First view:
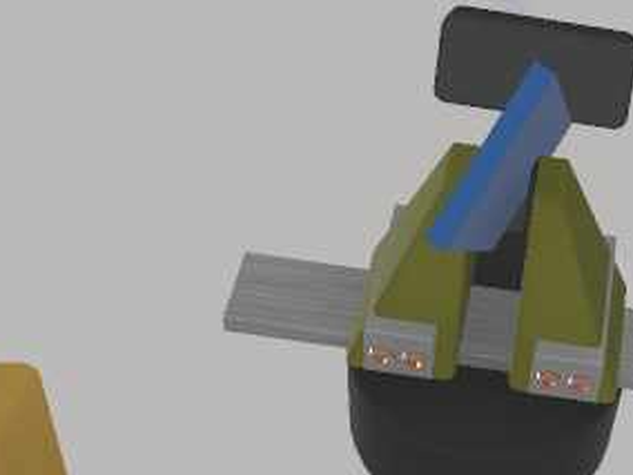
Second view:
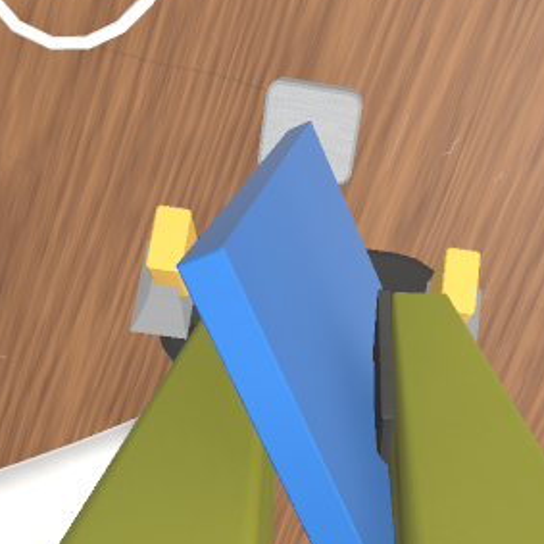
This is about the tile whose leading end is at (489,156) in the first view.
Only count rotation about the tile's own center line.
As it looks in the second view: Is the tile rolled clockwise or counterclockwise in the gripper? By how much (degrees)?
23.6° counterclockwise
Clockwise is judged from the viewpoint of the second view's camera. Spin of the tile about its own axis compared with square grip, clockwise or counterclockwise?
Counterclockwise
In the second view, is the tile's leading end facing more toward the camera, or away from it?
Away
